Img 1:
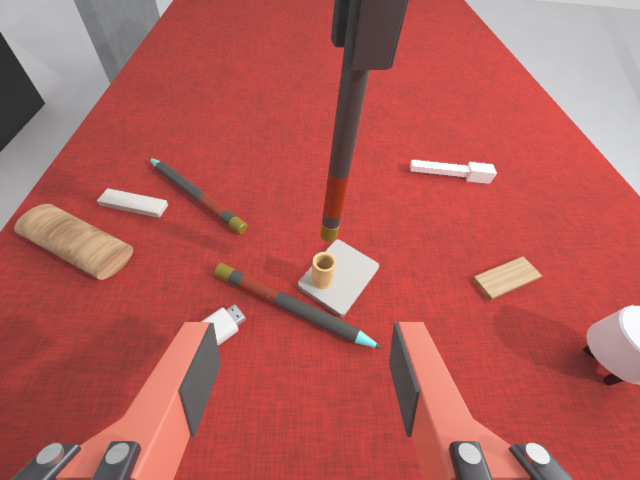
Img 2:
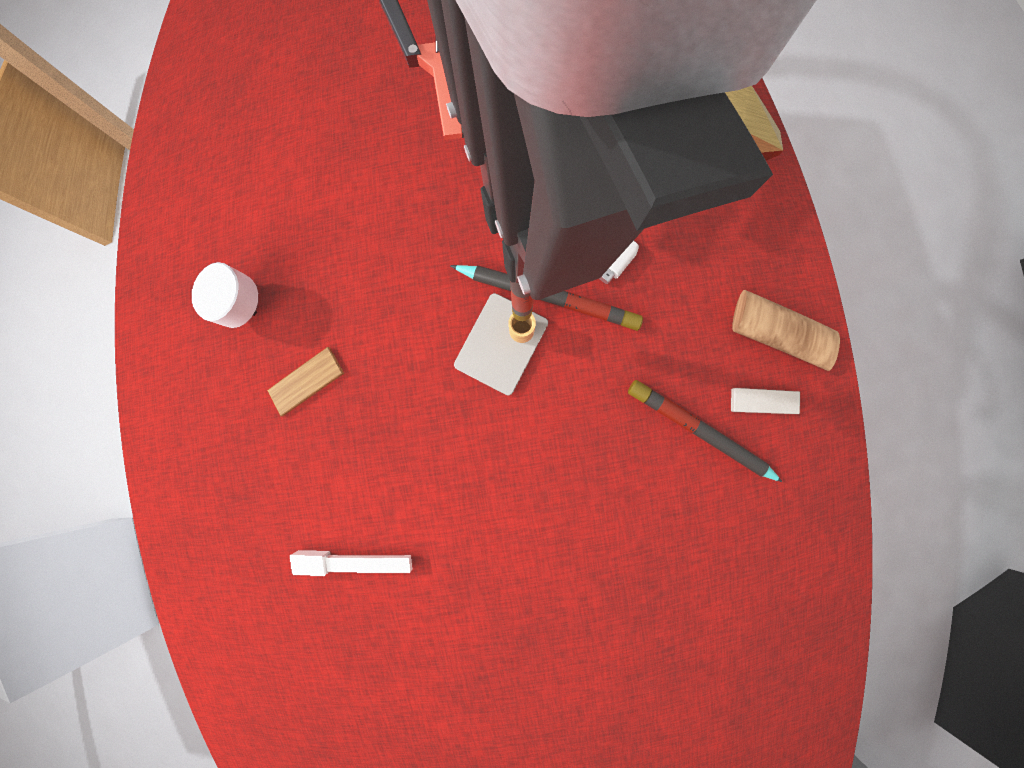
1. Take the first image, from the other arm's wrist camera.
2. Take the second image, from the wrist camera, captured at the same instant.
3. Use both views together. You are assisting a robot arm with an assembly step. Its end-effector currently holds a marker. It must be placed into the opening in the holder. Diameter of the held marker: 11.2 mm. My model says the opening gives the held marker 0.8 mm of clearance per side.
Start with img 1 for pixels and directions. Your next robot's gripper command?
It's lined up and straight, so slide it straight in.
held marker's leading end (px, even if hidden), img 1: (328, 236)
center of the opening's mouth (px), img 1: (324, 261)
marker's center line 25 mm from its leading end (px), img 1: (332, 210)
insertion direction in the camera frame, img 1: [-0.08, 0.61, 0.79]
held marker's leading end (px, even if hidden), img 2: (522, 311)
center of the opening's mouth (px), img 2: (521, 323)
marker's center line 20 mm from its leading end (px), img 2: (522, 303)
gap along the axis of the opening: 30.8 mm
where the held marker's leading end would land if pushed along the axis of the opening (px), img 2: (521, 322)
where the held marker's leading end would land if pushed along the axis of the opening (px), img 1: (324, 261)
